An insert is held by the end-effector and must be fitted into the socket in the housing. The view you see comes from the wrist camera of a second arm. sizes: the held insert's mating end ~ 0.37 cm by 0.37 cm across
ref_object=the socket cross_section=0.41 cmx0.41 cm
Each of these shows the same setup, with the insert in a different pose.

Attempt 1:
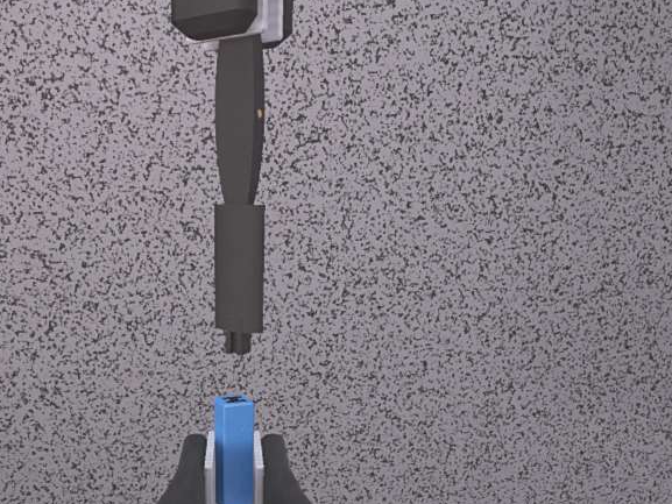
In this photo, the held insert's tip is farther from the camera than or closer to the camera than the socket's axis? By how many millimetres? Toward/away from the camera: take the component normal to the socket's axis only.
3.4 mm closer
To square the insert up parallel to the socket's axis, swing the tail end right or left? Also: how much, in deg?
0.3° left
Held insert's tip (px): (238, 352)

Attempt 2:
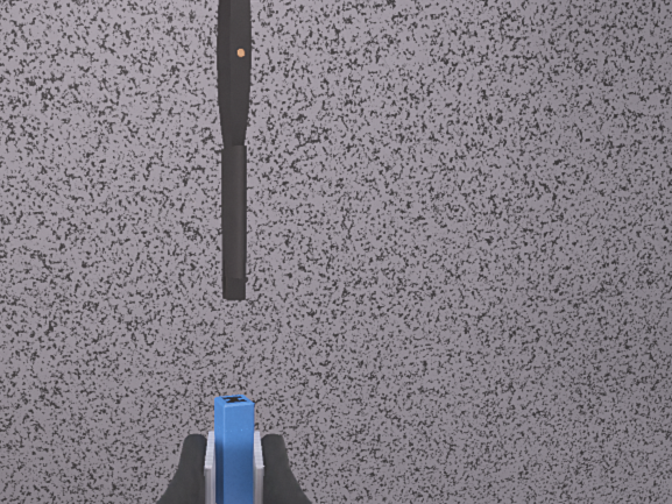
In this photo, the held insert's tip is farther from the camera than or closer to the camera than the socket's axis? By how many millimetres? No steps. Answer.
0.0 mm
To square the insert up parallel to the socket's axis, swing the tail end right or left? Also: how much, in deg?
0.0°
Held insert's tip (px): (233, 299)

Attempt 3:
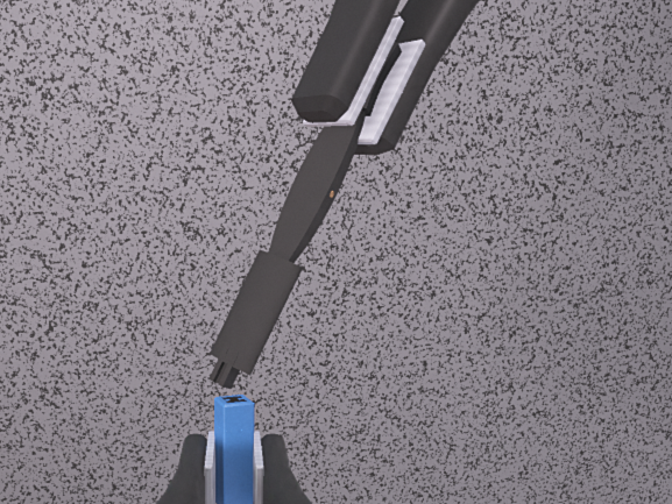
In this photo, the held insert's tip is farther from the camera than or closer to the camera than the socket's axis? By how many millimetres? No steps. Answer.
0.9 mm closer
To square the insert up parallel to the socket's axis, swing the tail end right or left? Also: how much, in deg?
26.0° left
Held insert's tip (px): (219, 384)

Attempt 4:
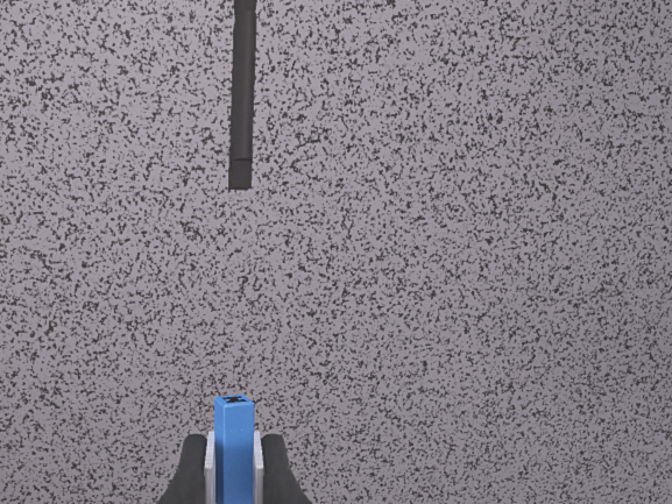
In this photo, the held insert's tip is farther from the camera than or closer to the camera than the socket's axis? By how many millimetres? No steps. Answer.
2.7 mm closer
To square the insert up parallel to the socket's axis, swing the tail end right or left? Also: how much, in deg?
1.8° left
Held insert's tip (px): (239, 188)

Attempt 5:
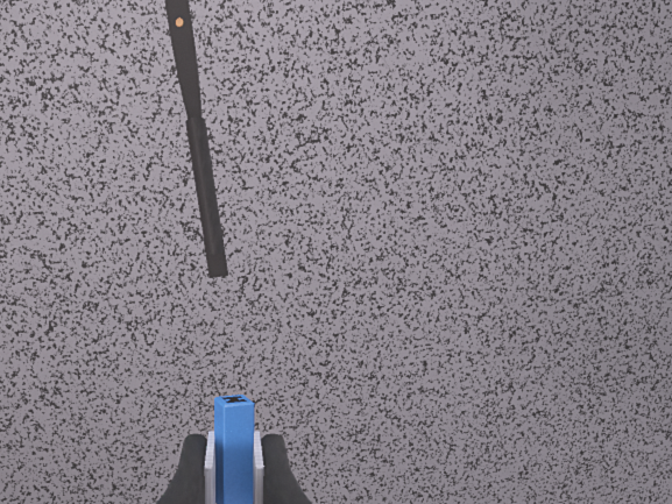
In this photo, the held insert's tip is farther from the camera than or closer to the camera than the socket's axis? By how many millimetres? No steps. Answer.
1.2 mm closer
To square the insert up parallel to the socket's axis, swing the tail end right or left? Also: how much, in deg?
8.4° right
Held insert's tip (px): (219, 276)

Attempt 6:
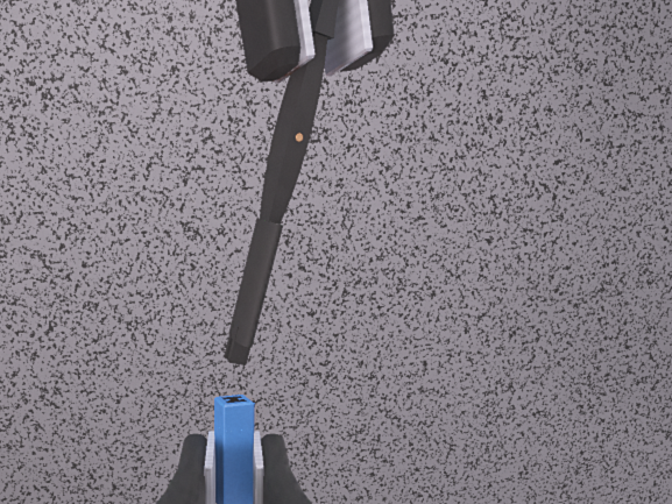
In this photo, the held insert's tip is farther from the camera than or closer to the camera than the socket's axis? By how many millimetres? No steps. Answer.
1.4 mm closer
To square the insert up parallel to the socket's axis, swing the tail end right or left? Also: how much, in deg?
13.6° left
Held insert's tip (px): (234, 361)

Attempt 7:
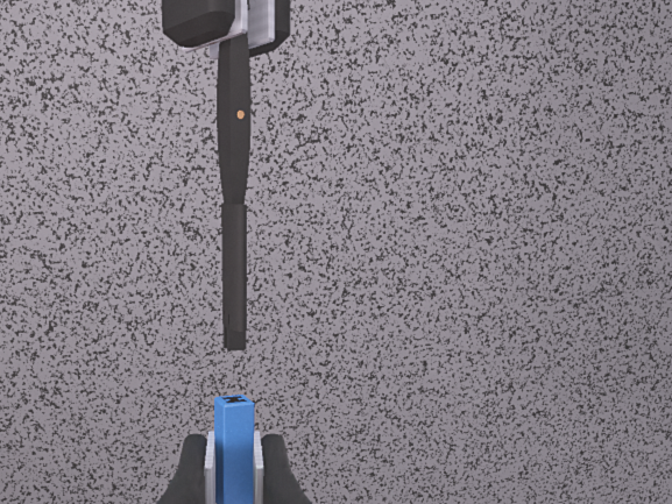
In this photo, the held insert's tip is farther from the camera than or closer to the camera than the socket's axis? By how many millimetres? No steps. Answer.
0.1 mm closer
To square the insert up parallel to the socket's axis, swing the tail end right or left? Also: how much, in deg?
0.2° right
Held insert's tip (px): (234, 348)

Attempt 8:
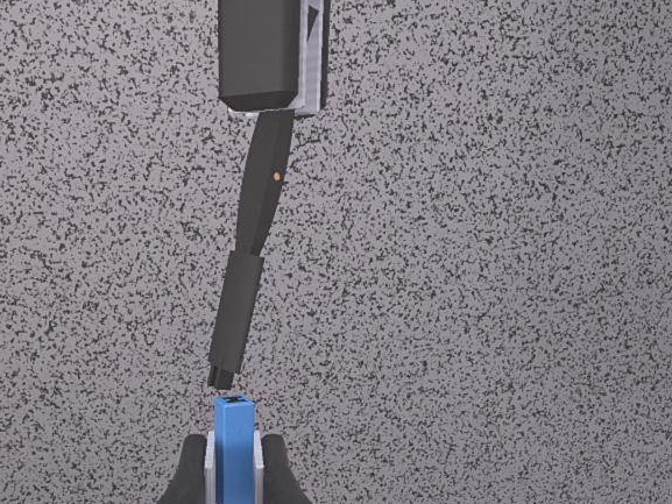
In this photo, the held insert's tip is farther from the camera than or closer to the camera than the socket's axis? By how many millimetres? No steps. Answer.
1.9 mm farther
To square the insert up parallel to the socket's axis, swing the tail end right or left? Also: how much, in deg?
12.1° left
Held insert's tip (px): (218, 387)
